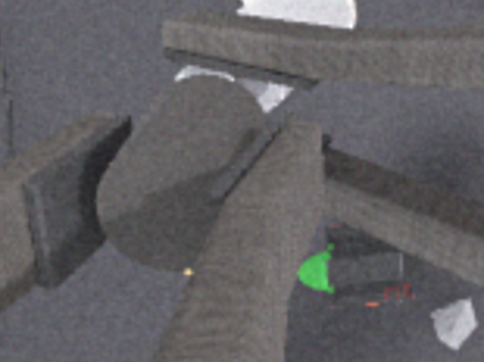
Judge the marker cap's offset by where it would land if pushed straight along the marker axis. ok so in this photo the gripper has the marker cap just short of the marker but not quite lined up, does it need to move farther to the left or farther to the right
farther to the left

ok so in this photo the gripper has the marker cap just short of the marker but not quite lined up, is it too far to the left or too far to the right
too far to the right

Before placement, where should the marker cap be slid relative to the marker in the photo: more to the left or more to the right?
It should be slid more to the left.

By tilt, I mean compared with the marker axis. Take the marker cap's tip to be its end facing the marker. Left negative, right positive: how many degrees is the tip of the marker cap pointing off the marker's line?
-11.3°
